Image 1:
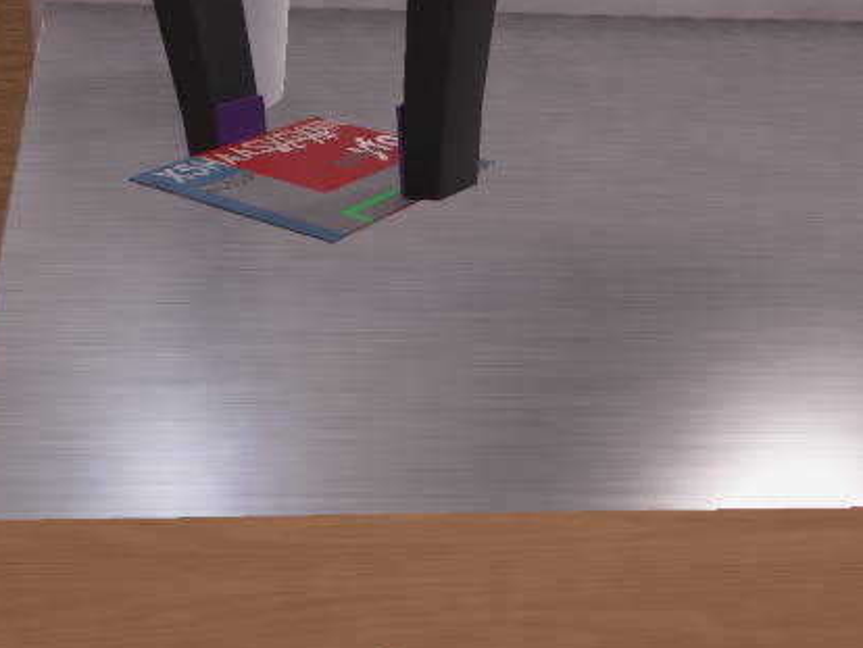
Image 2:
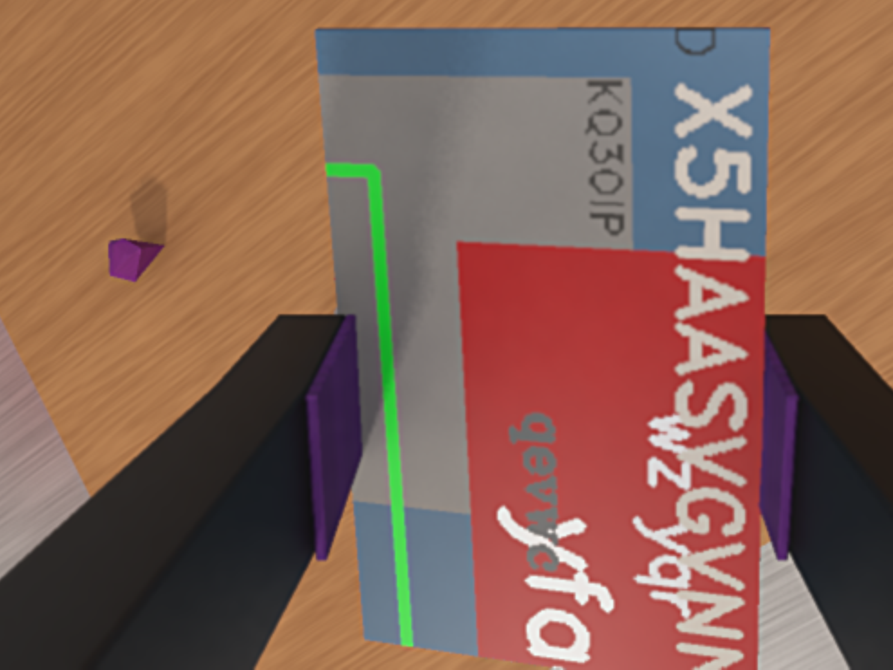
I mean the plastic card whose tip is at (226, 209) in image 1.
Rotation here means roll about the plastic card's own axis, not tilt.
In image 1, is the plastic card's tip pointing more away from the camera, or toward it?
toward
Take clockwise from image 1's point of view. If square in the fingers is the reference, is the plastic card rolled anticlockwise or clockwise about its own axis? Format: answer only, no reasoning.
clockwise
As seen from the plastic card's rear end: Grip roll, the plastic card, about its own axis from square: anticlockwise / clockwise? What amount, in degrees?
anticlockwise, 13 degrees
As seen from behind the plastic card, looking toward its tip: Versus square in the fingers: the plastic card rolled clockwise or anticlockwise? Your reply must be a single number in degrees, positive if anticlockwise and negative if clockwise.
13
